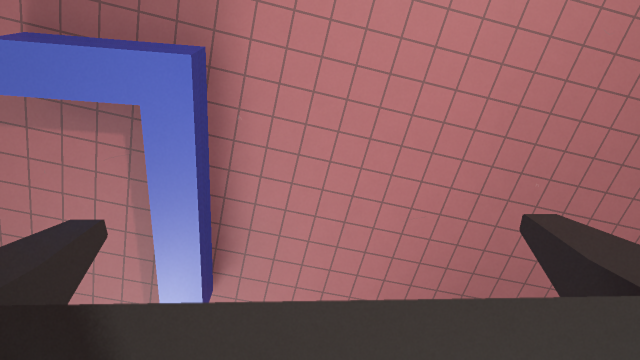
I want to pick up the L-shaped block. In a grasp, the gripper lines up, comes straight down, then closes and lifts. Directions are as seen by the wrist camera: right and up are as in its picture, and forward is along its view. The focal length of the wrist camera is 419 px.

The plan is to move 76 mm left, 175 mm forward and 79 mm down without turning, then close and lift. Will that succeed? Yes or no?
No

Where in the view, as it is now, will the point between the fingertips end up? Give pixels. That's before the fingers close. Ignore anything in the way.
[203, 314]

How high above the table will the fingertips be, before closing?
16 mm

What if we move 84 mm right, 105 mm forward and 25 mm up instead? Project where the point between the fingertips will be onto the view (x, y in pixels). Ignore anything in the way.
[486, 151]

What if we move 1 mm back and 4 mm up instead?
[314, 207]

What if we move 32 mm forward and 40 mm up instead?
[316, 90]

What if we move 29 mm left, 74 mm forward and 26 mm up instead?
[249, 143]
